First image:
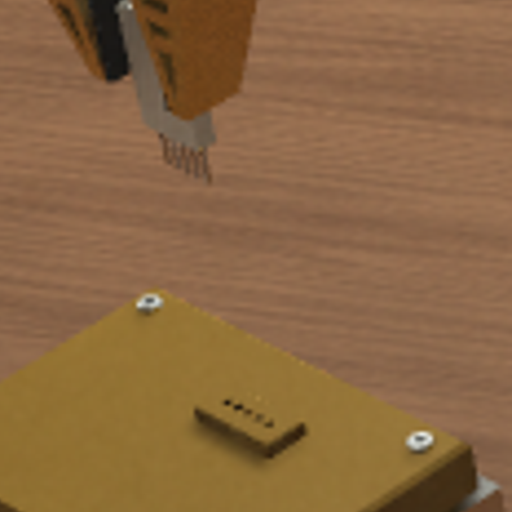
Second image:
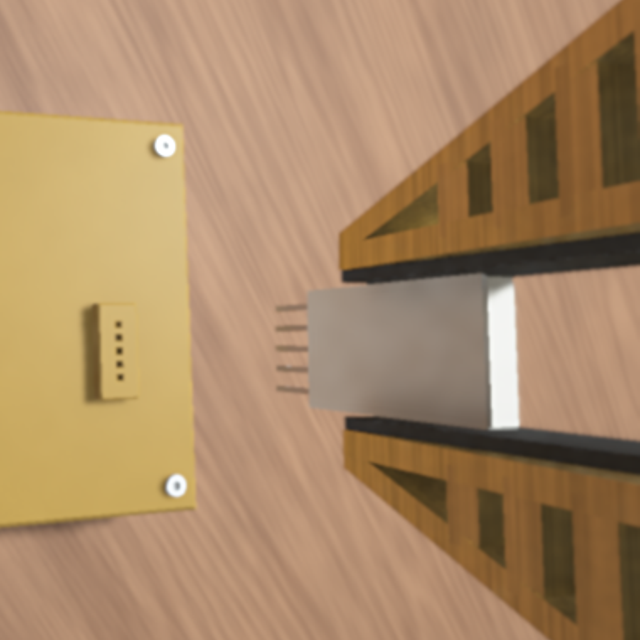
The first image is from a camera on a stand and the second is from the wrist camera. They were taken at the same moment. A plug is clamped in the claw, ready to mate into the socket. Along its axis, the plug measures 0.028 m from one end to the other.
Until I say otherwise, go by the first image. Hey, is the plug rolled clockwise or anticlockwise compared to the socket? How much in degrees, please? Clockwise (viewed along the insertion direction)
Clockwise, 2°

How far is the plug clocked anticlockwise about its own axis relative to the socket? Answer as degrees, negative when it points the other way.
-2

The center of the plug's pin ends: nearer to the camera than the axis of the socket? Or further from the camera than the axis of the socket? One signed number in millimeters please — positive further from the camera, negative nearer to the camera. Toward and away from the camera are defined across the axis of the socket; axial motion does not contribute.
+0.5

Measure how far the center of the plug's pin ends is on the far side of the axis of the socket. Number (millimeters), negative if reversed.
+0.5

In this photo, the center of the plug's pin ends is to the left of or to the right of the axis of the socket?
Left

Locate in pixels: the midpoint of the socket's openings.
[248, 412]

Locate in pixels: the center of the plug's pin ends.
[189, 173]

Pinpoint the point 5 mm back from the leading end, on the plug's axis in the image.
[182, 145]

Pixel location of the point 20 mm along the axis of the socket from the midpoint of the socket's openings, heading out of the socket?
[224, 307]

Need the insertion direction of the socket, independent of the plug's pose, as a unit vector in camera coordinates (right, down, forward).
[0.20, 0.81, 0.55]

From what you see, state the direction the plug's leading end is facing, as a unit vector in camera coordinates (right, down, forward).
[0.20, 0.81, 0.55]

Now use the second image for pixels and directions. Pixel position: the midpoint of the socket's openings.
[119, 351]

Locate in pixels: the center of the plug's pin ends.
[278, 348]

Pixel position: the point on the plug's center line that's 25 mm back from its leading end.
[466, 350]

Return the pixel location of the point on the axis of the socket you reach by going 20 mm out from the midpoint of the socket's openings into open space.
[177, 352]

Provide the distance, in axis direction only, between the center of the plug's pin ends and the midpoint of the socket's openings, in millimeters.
44.2 mm

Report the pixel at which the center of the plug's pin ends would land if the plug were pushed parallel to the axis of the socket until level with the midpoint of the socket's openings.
[117, 346]

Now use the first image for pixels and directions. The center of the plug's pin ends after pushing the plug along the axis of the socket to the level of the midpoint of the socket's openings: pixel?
[242, 412]

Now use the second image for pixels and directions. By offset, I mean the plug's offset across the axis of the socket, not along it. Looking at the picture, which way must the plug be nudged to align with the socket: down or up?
Down

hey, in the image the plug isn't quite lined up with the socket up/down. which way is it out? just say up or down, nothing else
up

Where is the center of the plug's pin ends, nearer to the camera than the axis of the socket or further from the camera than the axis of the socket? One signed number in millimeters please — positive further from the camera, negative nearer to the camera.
-0.5
